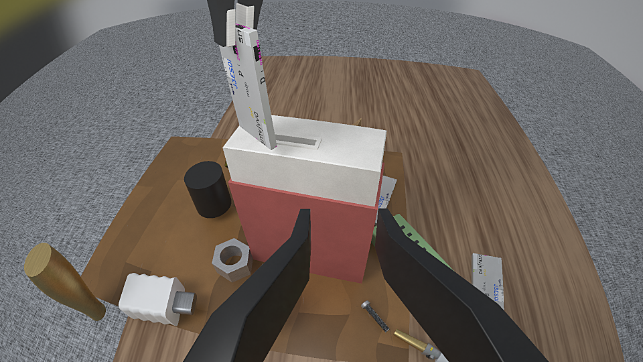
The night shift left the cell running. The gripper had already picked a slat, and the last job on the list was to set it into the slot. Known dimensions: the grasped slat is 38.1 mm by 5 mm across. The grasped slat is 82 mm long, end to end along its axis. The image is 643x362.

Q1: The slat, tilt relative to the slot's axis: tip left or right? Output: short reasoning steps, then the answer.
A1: Tip at (257, 136)
50 mm back along its center line: (243, 74)
If it were straight, that would be at (247, 70)
The difference has a component of 3.7 px left
At about 1.65 px/mm, that's 3.7 / 1.65 = 2.2 mm
Its top leans asin(2.2 / 50) = 3° that way, so its tip points right
Final answer: Right

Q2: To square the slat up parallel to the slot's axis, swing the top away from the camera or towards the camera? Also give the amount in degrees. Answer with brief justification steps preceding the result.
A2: If it were straight, the slat would be seen about 55° from end-on
It's seen about 50° from end-on
Its top leans 55 - 50 = 5° towards the camera, so its tip points away from the camera
Final answer: Away, 5 deg

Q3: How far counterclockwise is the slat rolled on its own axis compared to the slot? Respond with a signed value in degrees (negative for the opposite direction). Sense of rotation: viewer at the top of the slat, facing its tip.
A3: -31

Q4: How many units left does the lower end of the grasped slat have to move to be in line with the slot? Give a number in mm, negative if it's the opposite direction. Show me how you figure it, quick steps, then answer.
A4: Tip at (257, 136), slot at (289, 138)
Gap along the axis ≈ 8.9 mm
Pushed straight in, it lands at (259, 146)
Its miss has a component of 30.6 px left
Scale that way ≈ 1.38 px/mm
Offset = 30.6 / 1.38 = 22.2 mm
Final answer: -22.2

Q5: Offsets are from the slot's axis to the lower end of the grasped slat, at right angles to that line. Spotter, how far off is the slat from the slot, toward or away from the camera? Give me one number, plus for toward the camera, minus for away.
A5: +3.8 mm

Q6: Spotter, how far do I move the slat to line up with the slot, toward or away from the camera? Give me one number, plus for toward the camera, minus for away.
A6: -3.8 mm

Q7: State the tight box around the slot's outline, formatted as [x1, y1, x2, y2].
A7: [262, 132, 316, 145]

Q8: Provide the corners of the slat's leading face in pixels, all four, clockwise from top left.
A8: (239, 126), (245, 123), (277, 146), (271, 150)

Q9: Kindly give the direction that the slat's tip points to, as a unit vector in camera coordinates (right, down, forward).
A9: [0.04, 0.64, 0.76]

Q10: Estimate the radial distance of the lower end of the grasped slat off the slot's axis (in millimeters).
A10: 22.5 mm
